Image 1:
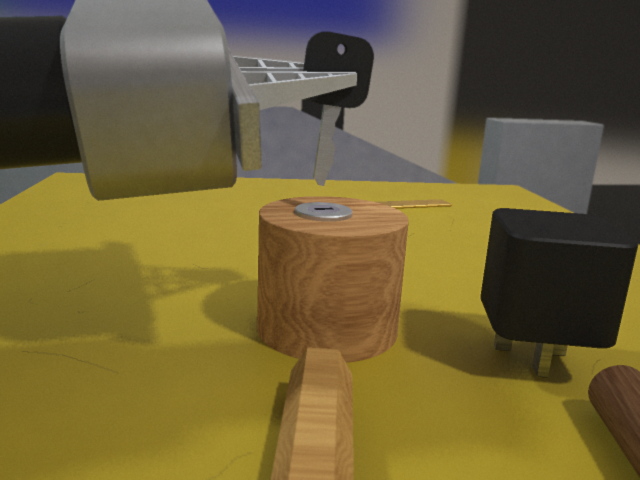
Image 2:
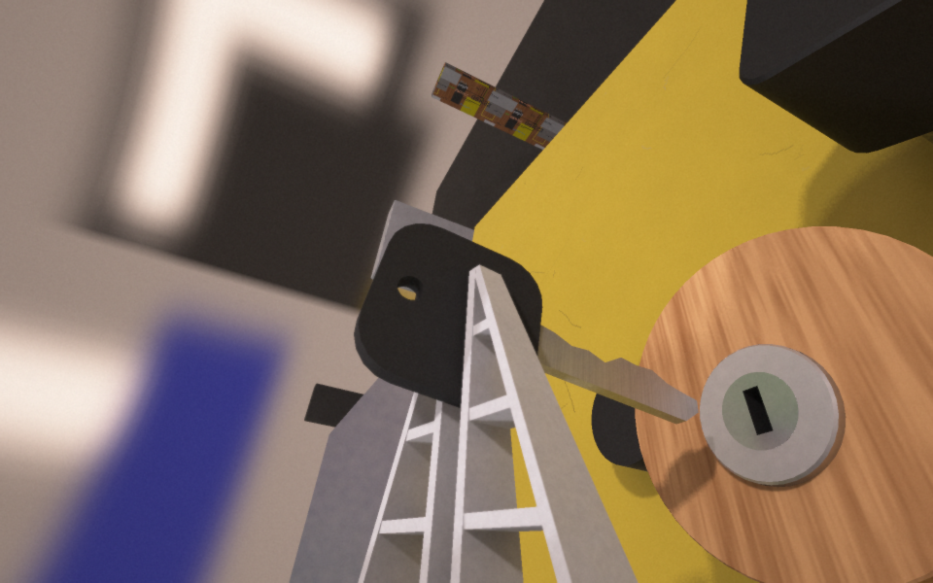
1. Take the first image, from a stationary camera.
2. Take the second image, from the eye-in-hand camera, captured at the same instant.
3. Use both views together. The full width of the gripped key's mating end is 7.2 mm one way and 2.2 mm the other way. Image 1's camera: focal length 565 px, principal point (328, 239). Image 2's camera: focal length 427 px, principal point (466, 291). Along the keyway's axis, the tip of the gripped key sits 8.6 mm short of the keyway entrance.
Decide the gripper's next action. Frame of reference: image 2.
Tilt the gripped key's rear end 5 degrees down in the image and 5 degrees closer to the camera, pivoting on its tip. Roll it 2 degrees counterclockwise, as seen from its rear end. Move the gripped key 3 mm up in the image and 5 mm closer to the camera. Then guide it straight in.
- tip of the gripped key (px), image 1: (320, 185)
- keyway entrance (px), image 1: (323, 208)
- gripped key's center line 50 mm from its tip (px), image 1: (339, 58)
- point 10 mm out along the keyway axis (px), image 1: (325, 184)
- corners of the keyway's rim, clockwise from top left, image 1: (313, 208), (331, 207), (334, 209), (315, 210)
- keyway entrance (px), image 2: (757, 410)
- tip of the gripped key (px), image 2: (692, 408)
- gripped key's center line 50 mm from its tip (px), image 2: (430, 302)
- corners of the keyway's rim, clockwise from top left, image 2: (742, 391), (757, 385), (773, 430), (757, 435)
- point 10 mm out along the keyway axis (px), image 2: (714, 396)
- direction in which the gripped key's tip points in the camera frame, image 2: [0.90, 0.38, 0.22]
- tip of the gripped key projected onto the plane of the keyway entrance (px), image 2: (728, 418)
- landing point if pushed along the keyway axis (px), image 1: (319, 205)
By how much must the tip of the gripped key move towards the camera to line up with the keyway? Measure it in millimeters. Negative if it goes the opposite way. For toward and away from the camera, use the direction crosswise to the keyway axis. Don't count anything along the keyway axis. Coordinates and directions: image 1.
5
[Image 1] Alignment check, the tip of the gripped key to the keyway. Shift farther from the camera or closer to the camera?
closer
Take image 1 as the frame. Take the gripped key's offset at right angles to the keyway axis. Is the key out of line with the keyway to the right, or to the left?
left
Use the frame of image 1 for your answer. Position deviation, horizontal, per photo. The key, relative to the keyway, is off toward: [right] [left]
Left
